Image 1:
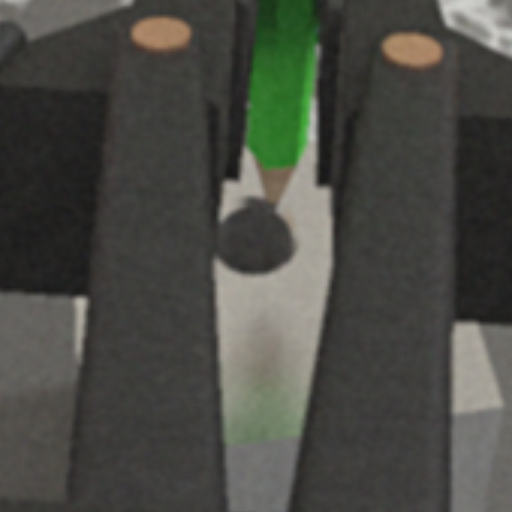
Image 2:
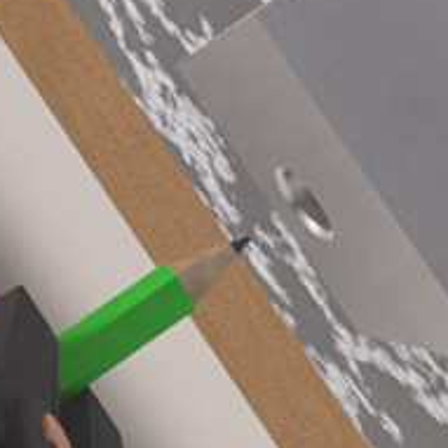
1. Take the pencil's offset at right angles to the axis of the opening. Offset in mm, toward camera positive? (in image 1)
4.1 mm
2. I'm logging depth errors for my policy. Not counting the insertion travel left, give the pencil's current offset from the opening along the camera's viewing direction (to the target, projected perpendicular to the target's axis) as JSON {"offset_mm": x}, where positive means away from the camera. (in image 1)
{"offset_mm": -4.1}
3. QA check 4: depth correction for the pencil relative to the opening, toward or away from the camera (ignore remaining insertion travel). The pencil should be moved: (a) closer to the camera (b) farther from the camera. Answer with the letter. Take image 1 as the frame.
b
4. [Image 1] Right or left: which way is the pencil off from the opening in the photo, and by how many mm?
Right, 2.1 mm
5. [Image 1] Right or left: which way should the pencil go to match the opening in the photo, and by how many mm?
Left, 2.1 mm
